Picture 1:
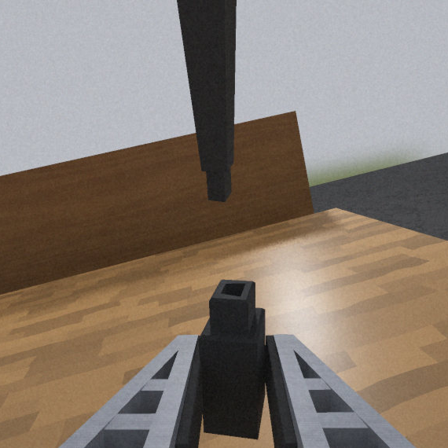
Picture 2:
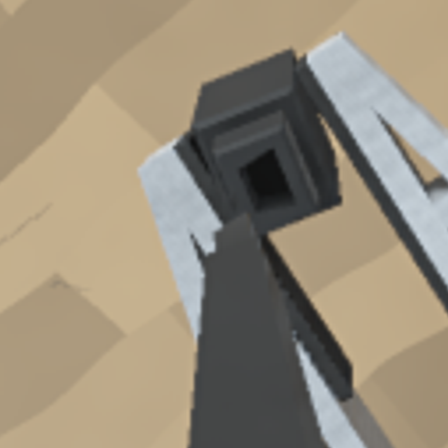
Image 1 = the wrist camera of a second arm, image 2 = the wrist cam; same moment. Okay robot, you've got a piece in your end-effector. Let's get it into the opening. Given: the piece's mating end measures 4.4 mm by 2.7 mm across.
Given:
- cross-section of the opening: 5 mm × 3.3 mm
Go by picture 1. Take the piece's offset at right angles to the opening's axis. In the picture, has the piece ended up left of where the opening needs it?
Yes
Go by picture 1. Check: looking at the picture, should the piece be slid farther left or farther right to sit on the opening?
Farther right
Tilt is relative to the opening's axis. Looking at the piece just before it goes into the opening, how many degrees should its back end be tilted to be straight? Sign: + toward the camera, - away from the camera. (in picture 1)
-9°
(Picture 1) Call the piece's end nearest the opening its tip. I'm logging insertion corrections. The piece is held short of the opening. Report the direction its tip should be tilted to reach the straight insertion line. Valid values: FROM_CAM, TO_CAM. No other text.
TO_CAM
